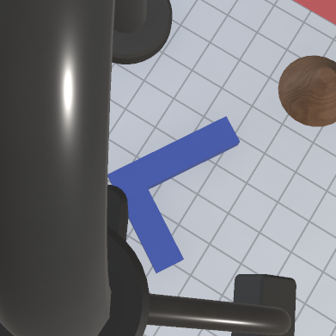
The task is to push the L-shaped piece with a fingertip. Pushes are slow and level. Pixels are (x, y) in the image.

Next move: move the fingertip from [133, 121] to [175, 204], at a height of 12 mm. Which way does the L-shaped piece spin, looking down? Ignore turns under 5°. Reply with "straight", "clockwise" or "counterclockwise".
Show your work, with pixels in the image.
In the image, it goes mostly down.
The center of mass is at [165, 185].
The push's line passes through the center of mass.
Pushing down, through the center of mass, slides it with almost no turn.
Answer: straight
